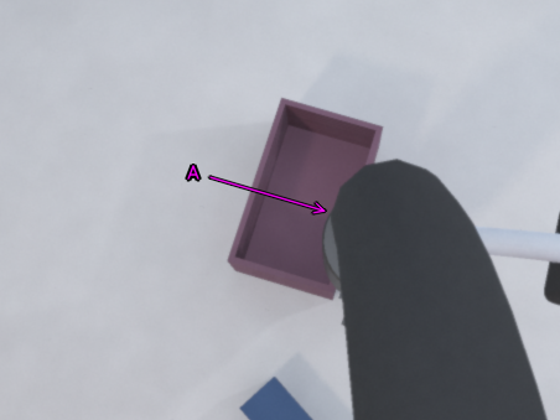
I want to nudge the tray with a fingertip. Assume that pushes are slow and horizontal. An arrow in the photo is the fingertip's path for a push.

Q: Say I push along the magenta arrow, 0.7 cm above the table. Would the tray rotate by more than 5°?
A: No.
